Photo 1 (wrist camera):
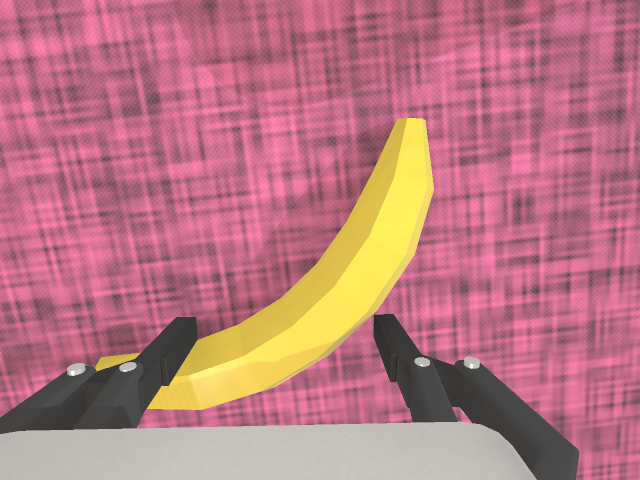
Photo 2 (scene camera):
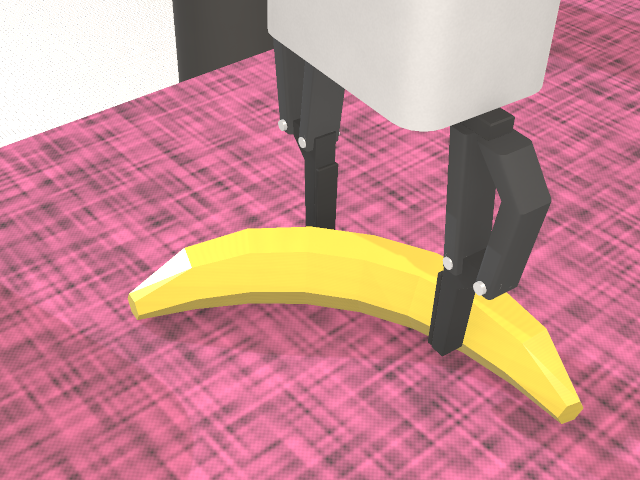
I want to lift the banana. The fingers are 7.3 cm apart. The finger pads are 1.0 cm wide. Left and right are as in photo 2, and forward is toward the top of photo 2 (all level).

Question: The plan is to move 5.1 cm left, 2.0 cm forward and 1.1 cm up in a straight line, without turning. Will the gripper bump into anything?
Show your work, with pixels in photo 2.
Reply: Path of the gripper's tip: [378, 282] to [254, 227]
Height above the table: 1.6 cm to 2.7 cm
Nothing is in the way.
Answer: No.
